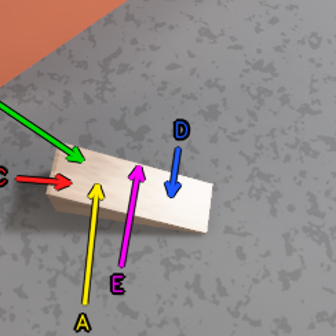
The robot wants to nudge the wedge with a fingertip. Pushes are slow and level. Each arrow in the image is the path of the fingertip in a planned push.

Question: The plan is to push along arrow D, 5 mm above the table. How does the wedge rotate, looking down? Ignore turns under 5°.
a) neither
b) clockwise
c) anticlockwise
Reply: b
